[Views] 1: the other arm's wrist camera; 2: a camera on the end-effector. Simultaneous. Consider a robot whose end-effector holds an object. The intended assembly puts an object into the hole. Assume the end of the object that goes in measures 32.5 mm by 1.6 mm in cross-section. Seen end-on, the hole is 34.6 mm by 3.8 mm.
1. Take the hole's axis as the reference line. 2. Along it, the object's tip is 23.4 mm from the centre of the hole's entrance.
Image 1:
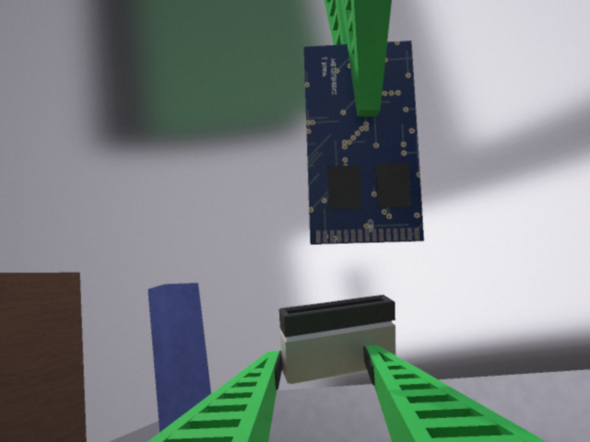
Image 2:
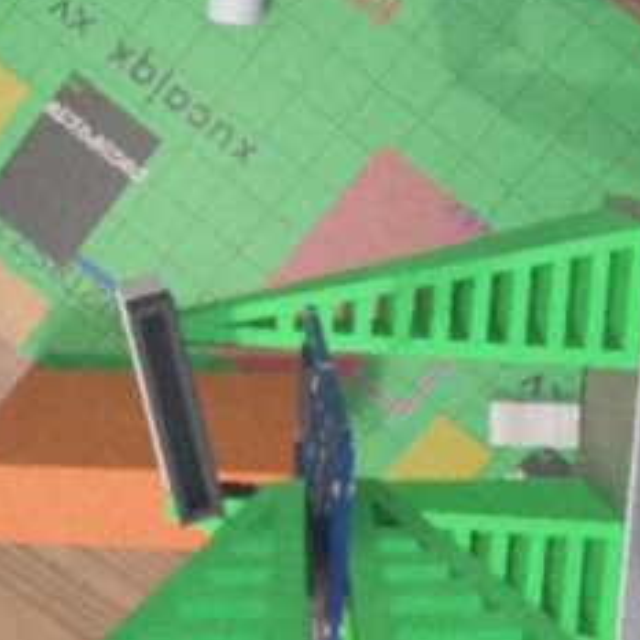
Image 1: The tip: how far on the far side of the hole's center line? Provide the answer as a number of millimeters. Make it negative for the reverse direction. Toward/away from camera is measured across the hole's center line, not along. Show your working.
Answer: Image 1: tip at [366, 243], hole at [337, 304]
Image 2: tip at [303, 412], hole at [177, 414]
Let g be the gap along the axis, d the offset away from image 1's camera, and s the offset to the right in image 1
s ≈ 9.4 mm
In image 1 it looks 17.1 mm out along the axis: 0.94 g + 0.34 d - 0.01 s = 17.1
In image 2 it looks 16.9 mm across the axis (right is positive): -0.84 d + 0.54 s = 16.9
Solving: g = 23.4 mm, d = -14.1 mm
So: -14.1
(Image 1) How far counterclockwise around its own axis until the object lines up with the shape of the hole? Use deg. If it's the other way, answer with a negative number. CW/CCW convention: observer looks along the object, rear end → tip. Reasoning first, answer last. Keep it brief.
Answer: Across its tip, its midline runs from [310, 244] to [423, 241]
Matched to the hole, that would run from [312, 244] to [416, 242]
So it's rolled about 17° clockwise
So: +17
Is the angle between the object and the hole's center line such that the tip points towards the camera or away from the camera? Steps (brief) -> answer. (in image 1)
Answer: If it were straight, the object would be seen about 79° from end-on
It's seen about 92° from end-on
Its rear end leans 92 - 79 = 13° away from the camera, so its tip points towards the camera
So: towards
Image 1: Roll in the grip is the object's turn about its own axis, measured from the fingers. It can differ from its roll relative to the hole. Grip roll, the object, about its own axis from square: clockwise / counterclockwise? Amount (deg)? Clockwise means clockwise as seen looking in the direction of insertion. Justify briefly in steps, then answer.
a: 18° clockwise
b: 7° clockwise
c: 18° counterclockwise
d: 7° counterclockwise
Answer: Across its tip, its midline runs from [310, 244] to [423, 241]
Square in the fingers, that would run from [310, 244] to [421, 241]
So it's rolled about 7° clockwise
So: b
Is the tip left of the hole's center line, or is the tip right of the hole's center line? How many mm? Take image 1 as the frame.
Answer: right, 9.4 mm
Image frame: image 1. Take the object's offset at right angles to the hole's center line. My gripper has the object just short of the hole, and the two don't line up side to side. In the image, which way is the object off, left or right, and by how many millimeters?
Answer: Right, 9.4 mm
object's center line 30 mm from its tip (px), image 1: [361, 142]
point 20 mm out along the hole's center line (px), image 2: [197, 457]
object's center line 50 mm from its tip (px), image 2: [327, 566]
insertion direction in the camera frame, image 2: [-0.20, -0.05, 0.98]
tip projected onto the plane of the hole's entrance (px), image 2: [267, 367]
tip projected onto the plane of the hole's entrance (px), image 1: [368, 321]
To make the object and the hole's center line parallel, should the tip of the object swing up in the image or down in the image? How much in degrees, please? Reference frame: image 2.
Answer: up, 1°
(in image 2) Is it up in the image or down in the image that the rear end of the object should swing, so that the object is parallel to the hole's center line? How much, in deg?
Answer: down, 1°
